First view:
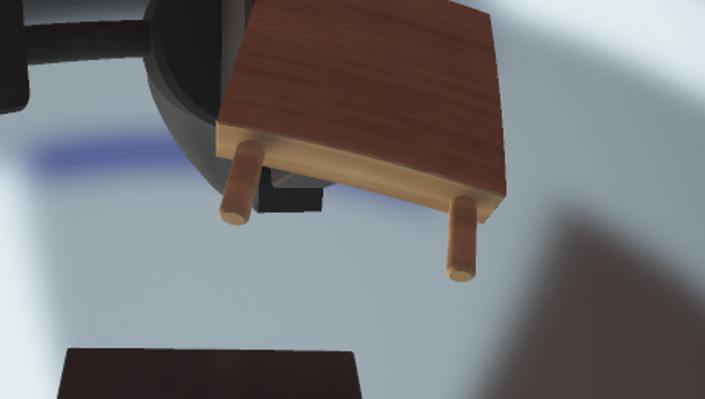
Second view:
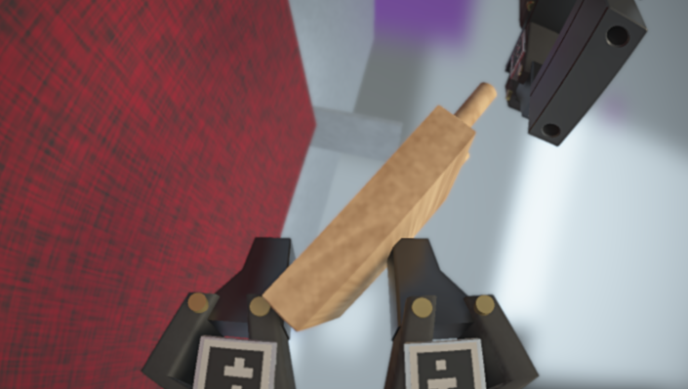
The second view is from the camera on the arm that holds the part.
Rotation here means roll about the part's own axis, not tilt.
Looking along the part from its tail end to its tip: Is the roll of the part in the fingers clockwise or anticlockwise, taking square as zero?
Anticlockwise
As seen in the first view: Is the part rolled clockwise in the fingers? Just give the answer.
Yes
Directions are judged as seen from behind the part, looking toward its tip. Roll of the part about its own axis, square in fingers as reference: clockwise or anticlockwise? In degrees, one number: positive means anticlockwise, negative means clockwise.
12
